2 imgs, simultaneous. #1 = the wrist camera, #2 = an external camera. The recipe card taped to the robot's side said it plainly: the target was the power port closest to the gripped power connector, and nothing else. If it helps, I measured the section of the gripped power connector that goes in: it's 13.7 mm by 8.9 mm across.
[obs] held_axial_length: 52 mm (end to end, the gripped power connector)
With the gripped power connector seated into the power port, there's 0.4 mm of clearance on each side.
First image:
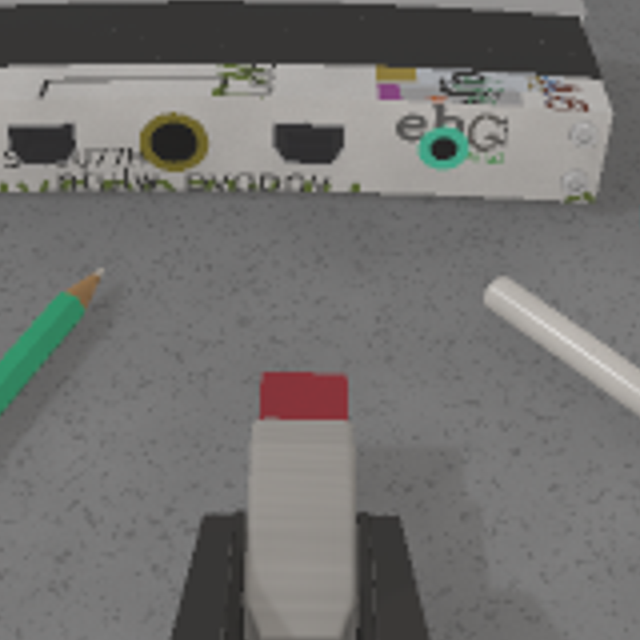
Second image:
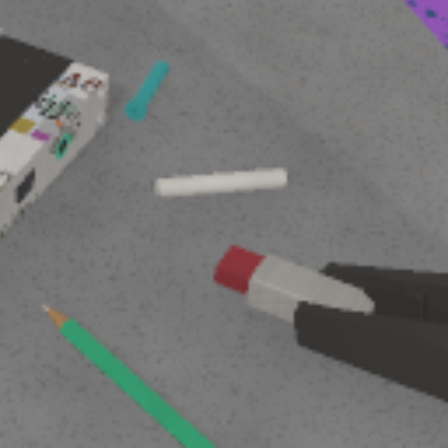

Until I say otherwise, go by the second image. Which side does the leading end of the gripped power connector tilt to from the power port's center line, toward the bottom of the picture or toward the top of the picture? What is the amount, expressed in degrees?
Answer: down, 0.1 degrees
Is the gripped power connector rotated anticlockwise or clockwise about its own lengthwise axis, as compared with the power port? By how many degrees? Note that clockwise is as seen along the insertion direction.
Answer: 0.0 degrees
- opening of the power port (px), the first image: (308, 144)
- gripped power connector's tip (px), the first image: (303, 391)
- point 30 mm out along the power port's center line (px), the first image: (306, 224)
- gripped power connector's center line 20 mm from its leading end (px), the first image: (302, 481)
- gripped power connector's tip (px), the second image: (222, 265)
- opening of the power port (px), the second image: (25, 187)
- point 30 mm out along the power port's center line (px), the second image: (98, 216)
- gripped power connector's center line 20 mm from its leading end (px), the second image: (276, 286)
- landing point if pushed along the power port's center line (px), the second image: (25, 187)
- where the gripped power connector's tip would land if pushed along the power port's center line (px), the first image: (309, 143)
